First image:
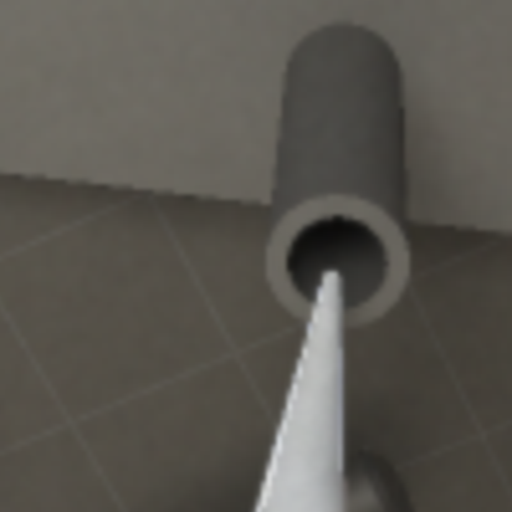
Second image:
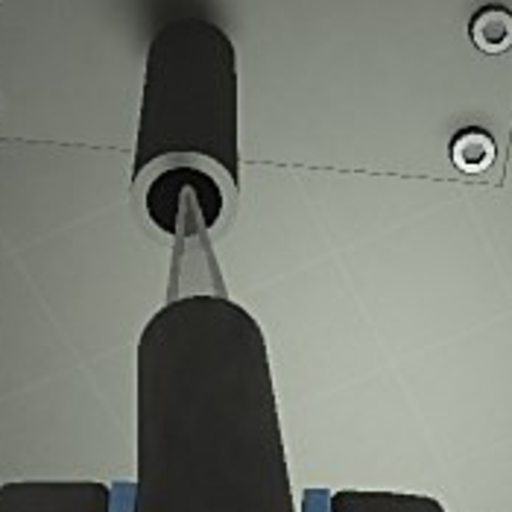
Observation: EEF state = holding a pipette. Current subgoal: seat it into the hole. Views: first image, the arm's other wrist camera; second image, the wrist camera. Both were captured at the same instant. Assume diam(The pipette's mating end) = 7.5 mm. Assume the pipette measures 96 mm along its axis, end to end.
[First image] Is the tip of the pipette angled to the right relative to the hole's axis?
yes

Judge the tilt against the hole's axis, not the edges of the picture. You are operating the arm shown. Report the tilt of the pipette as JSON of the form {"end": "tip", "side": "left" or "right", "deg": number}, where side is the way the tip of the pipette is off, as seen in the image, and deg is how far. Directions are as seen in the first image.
{"end": "tip", "side": "right", "deg": 3}

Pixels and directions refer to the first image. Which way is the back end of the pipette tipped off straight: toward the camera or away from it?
The back end is tipped away from the camera.

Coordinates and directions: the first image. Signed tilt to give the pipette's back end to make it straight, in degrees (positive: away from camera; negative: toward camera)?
-5°

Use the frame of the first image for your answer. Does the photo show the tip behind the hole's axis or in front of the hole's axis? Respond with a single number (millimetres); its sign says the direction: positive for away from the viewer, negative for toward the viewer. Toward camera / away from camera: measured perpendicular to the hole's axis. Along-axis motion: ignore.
1
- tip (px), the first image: (332, 278)
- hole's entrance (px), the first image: (337, 263)
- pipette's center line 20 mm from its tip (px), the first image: (316, 400)
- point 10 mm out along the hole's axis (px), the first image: (336, 311)
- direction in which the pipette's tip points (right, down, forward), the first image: [0.03, -0.57, 0.82]
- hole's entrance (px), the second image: (184, 201)
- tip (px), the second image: (187, 192)
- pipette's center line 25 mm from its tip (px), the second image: (194, 271)
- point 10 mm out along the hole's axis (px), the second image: (182, 238)
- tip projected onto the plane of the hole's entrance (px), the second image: (187, 191)
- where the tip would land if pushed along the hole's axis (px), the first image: (332, 277)

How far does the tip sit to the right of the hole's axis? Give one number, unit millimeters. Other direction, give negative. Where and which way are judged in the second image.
0
